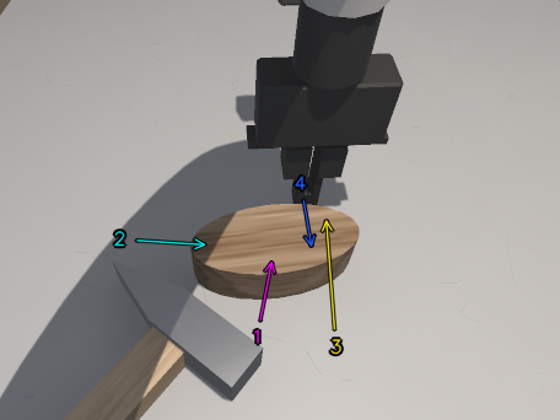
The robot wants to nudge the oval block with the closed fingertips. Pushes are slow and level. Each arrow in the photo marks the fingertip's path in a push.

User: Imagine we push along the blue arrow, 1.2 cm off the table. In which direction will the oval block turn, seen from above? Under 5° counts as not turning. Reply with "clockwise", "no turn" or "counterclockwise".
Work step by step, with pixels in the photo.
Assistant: The push goes from (303, 200) to (311, 245).
In the photo, it goes mostly down.
The center of mass is at (273, 251).
The push's line passes right of the center of mass.
Pushing down, right of the center of mass, turns it clockwise.
Answer: clockwise
